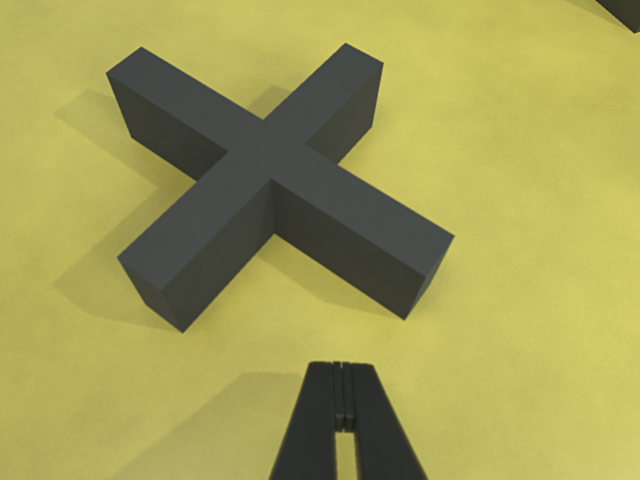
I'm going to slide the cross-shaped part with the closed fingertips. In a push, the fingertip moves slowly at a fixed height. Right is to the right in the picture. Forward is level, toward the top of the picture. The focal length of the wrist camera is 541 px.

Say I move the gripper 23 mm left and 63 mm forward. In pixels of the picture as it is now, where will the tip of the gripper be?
[266, 173]

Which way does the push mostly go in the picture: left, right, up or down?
up

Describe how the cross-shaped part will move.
It slides along with almost no turn.
